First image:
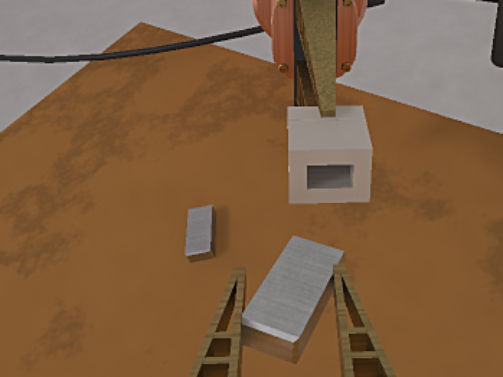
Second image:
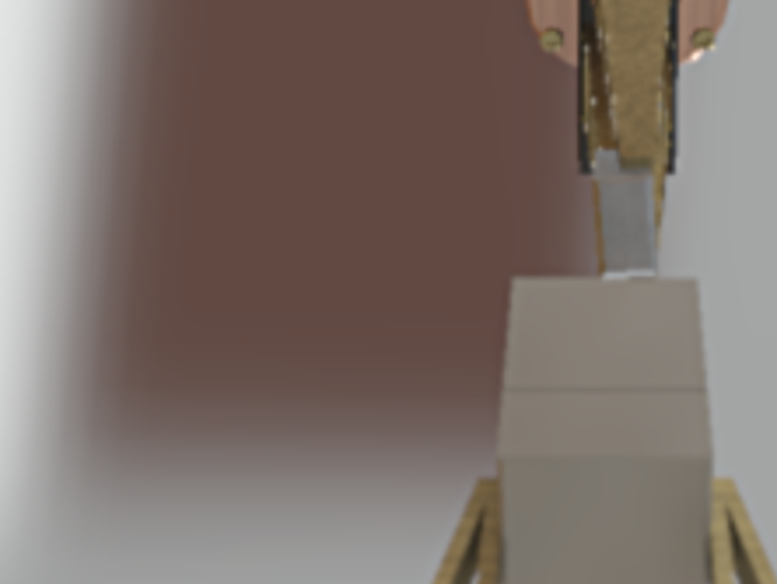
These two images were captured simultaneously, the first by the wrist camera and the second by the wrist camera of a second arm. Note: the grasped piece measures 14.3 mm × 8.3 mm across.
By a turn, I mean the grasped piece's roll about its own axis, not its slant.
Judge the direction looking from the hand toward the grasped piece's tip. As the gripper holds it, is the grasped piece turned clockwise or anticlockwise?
clockwise

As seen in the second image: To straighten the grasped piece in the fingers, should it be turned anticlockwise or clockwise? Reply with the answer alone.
clockwise

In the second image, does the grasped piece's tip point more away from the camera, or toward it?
toward
